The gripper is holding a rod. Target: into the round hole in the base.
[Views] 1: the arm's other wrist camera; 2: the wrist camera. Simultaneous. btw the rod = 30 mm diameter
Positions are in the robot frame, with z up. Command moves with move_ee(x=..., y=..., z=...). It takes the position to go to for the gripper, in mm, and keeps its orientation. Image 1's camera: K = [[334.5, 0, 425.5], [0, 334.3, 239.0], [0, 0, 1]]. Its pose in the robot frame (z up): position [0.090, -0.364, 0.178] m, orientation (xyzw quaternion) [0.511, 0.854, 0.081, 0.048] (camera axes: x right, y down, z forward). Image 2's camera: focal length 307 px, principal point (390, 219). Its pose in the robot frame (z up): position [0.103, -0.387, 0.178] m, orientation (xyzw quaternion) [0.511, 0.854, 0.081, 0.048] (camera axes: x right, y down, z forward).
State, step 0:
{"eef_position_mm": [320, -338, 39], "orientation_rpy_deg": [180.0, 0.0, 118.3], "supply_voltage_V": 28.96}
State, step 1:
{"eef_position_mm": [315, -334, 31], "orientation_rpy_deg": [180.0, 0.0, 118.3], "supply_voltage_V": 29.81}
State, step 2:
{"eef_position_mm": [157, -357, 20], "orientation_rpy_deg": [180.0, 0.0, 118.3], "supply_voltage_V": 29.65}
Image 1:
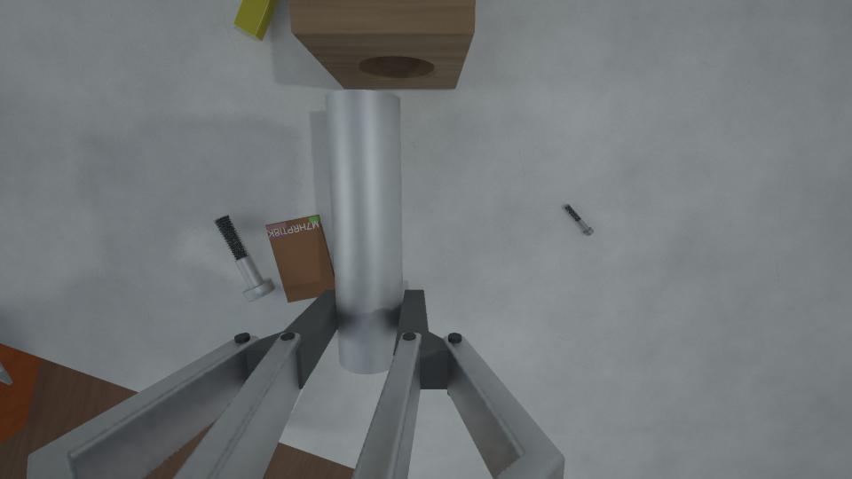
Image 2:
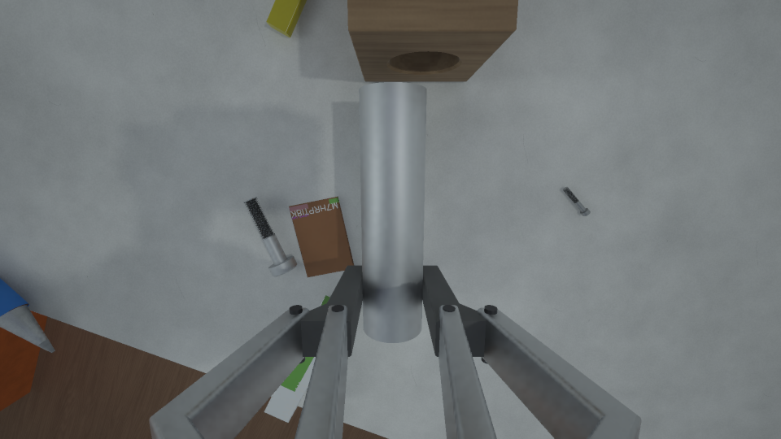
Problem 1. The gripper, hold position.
move_ee(x=157, y=-357, z=20)

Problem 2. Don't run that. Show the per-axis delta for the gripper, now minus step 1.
[-158, -23, -11]
